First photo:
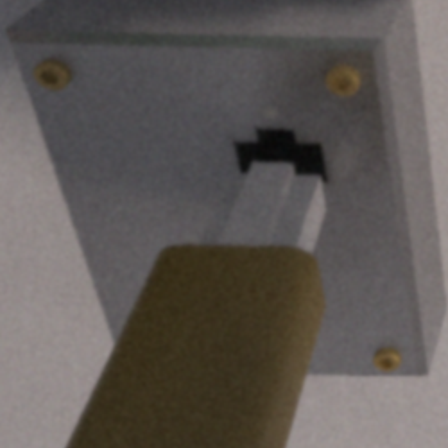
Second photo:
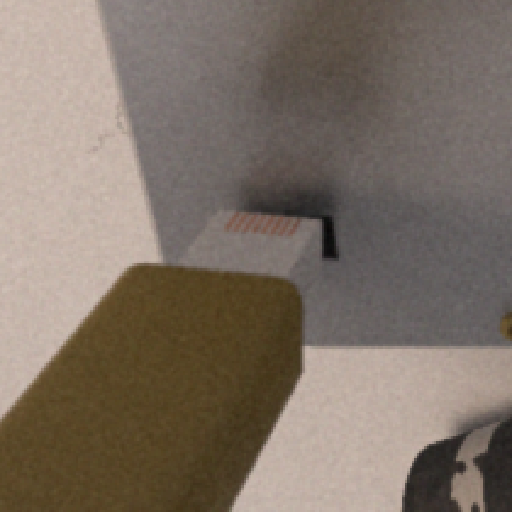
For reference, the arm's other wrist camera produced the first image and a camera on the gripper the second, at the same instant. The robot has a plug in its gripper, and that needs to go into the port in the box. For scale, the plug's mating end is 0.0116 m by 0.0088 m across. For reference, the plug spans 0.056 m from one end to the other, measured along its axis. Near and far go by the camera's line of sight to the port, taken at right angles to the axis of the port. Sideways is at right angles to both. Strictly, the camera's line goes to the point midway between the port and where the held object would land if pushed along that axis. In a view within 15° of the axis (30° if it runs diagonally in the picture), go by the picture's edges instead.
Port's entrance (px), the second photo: [285, 237]
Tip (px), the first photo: [279, 190]
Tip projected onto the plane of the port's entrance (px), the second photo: [279, 220]

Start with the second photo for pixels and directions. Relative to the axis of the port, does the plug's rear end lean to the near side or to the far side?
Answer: Near side
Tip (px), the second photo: [271, 238]
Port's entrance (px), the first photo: [281, 162]

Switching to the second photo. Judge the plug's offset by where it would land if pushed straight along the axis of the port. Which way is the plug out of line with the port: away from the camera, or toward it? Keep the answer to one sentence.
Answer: It is out of line toward the camera.
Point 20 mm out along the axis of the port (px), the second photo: [226, 373]
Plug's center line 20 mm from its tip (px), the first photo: [233, 312]
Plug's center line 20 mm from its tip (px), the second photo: [194, 354]
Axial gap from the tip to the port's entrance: 2.9 mm
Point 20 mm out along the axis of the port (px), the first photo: [221, 261]
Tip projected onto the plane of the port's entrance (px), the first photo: [286, 177]

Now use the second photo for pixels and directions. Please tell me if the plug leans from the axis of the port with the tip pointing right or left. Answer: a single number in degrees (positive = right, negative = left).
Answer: +6.4

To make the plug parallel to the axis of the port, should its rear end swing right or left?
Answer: Right

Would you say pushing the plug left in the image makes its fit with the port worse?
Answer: Yes

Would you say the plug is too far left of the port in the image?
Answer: Yes
